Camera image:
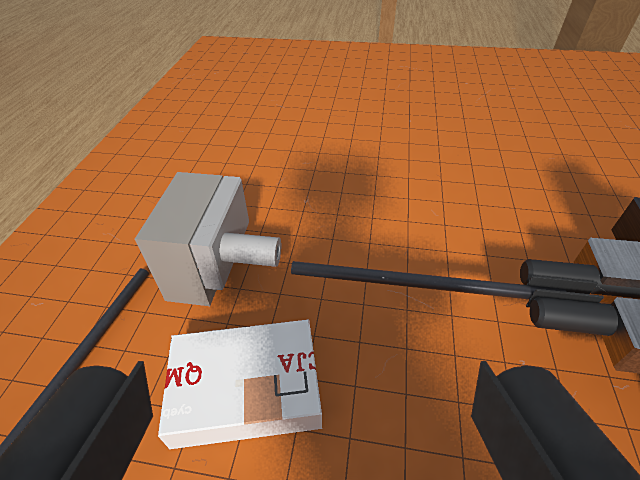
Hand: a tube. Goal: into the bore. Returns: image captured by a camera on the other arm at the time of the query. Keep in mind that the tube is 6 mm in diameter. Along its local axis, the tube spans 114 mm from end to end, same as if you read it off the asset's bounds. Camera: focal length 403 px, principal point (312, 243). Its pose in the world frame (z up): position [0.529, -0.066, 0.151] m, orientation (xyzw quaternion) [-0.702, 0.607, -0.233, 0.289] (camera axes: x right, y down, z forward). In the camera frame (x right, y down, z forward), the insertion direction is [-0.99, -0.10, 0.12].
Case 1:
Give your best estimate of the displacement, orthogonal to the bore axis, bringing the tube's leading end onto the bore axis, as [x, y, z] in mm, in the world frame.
[8.5, 0.0, -0.1]
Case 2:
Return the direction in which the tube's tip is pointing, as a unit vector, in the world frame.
[0.00, 1.00, 0.00]
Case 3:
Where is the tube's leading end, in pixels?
(292, 267)
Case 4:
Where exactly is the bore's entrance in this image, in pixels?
(278, 252)
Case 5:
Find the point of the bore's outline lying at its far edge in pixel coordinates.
(279, 252)
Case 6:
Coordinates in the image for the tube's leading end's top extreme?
(293, 261)
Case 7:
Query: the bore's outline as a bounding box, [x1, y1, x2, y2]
[276, 245, 279, 259]
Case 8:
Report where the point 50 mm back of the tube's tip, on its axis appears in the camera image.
(405, 279)
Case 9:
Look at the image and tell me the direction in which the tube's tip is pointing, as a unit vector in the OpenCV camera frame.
[-0.99, -0.10, 0.12]
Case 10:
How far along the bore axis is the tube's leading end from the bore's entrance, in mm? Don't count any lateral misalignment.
8.4 mm
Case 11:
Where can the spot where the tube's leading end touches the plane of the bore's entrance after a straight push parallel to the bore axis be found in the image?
(274, 265)
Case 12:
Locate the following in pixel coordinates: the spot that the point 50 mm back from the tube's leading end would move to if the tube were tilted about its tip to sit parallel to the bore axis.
(405, 279)
